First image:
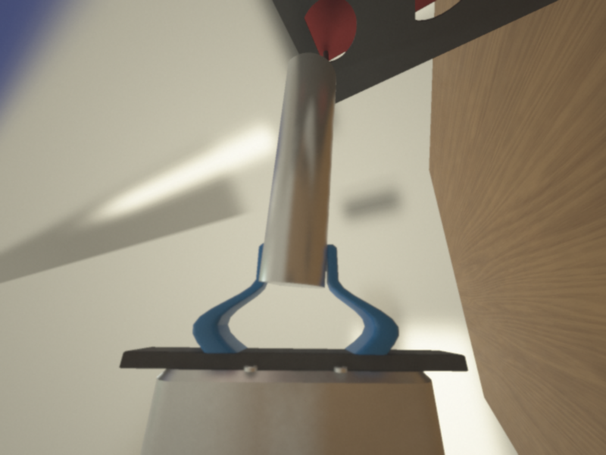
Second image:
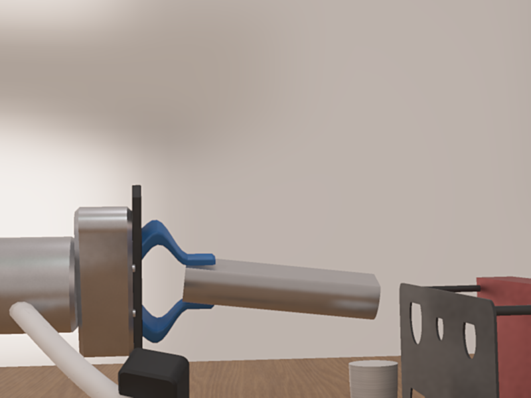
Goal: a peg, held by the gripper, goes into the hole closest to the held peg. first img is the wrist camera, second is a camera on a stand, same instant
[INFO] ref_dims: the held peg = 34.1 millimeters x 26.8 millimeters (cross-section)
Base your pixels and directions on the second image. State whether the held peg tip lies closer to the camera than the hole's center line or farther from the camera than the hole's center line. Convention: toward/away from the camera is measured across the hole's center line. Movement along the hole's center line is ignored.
farther

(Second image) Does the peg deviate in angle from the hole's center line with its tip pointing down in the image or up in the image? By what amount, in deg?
down, 7.0°

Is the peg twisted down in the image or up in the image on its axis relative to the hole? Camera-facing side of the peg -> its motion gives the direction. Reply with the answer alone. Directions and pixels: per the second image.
down
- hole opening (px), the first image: (328,33)
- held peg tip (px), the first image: (309,81)
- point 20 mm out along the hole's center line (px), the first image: (330,55)
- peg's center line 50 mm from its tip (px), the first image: (302,148)
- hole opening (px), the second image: (415,318)
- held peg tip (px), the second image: (375,294)
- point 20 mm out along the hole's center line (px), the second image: (385,319)
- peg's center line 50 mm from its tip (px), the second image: (300,286)
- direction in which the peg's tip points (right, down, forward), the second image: [0.99, 0.10, 0.07]
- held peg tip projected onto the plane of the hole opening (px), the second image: (413,293)
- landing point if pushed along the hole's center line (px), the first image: (308,54)

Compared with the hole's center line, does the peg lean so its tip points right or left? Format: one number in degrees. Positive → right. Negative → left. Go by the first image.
6.5

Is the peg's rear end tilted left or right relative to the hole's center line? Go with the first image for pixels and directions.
left
